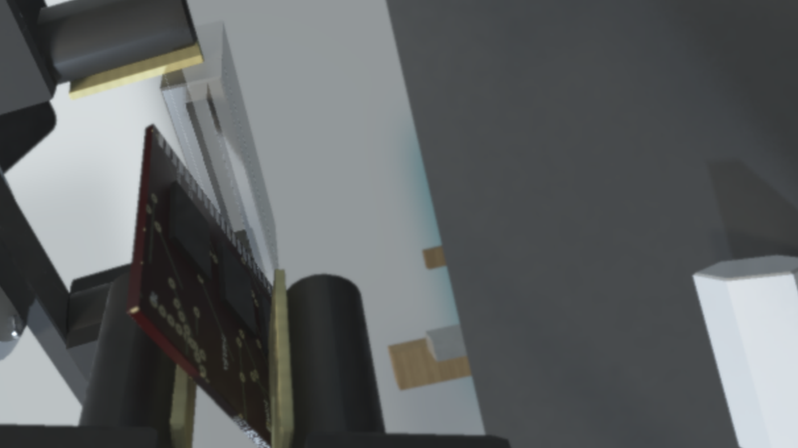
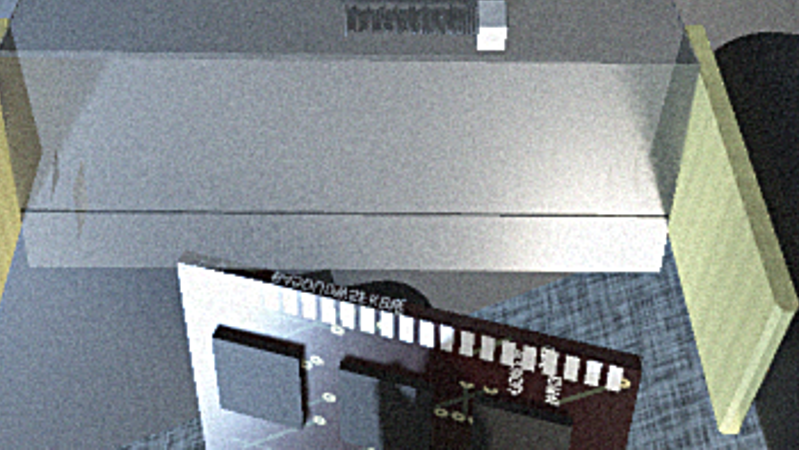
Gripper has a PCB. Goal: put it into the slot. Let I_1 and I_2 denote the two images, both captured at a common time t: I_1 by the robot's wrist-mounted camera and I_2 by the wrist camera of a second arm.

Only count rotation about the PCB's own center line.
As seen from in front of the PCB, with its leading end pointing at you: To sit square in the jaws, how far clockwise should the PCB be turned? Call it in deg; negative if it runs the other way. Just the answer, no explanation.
-30
